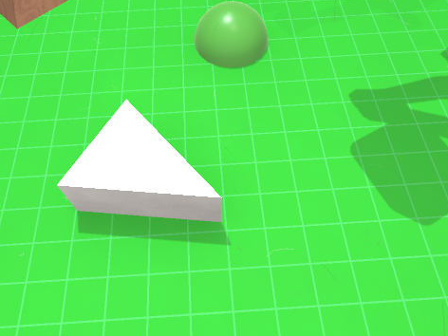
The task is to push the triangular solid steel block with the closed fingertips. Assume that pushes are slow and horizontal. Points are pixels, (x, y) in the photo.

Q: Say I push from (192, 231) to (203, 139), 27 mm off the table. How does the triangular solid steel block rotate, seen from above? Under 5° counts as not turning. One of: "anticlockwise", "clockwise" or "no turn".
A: anticlockwise

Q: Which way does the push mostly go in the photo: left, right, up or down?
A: up
